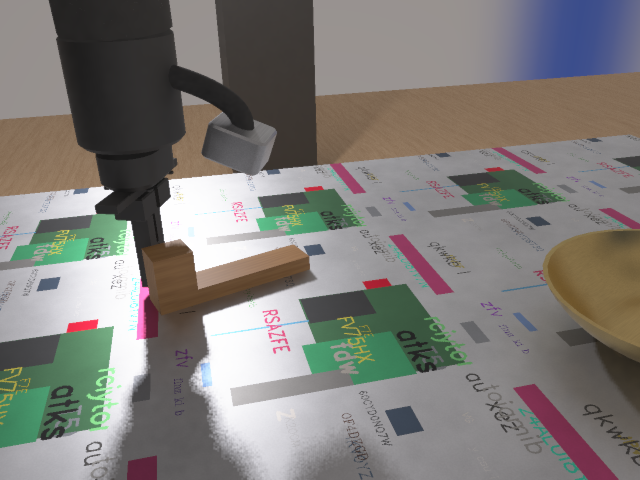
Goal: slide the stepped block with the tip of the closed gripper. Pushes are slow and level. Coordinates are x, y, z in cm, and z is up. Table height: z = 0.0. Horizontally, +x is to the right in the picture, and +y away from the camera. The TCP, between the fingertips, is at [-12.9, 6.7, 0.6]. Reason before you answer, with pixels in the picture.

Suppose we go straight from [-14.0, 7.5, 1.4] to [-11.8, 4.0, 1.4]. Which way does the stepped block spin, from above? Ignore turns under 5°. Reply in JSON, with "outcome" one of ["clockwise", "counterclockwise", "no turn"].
Center of mass: [210, 274]
Path: [142, 265] to [160, 289]
Looking along the push, its line passes 3.7 cm right of the center of mass.
Pushing on the right turns it counterclockwise.
Answer: {"outcome": "counterclockwise"}
